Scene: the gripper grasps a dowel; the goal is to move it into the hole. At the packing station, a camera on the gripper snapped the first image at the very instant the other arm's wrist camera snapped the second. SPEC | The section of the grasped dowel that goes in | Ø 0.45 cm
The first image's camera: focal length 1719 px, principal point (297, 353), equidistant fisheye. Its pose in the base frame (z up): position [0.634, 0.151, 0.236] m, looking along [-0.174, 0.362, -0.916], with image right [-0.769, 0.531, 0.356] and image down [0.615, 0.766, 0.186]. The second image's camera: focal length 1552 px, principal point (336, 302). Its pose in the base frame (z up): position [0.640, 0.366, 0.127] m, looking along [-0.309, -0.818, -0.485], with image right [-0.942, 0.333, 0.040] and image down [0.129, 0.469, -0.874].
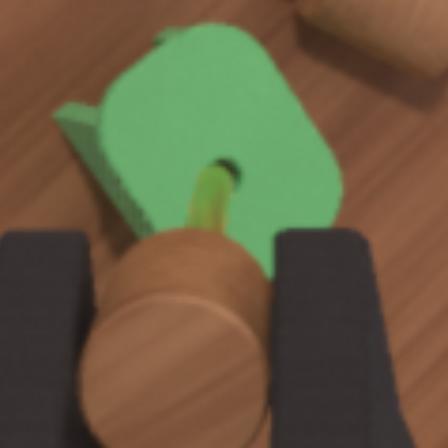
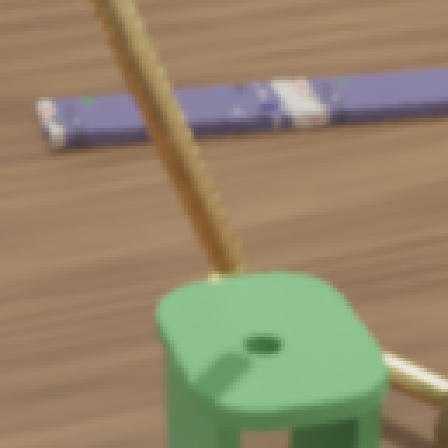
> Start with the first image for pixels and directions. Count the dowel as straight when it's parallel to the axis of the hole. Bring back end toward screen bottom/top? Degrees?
Toward screen top, 13°

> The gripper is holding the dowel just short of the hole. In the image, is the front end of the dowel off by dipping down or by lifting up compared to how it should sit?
up

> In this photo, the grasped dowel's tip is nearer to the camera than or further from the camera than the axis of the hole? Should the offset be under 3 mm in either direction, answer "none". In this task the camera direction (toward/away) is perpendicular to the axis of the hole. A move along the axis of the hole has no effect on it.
Nearer

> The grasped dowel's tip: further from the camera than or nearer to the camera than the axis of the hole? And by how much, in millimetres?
Nearer, 4 mm

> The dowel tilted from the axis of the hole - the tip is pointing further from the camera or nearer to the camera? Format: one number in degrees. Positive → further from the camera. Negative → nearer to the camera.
18

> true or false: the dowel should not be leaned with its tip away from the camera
true
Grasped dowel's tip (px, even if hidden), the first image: (214, 182)
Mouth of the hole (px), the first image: (224, 178)
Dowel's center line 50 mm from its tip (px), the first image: (189, 307)
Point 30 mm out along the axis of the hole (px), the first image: (310, 203)
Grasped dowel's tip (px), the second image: (231, 268)
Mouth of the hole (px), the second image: (263, 344)
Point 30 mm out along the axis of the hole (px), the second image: (267, 118)
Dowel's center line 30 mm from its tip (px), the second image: (131, 50)
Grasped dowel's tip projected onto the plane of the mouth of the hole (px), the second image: (230, 336)
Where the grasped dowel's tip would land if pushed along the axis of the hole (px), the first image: (190, 175)

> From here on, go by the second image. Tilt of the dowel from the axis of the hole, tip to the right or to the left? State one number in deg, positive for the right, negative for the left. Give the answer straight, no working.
22

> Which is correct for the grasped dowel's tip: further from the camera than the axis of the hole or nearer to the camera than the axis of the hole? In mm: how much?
Further, 2 mm

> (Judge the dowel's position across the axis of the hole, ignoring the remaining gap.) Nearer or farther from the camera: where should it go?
nearer
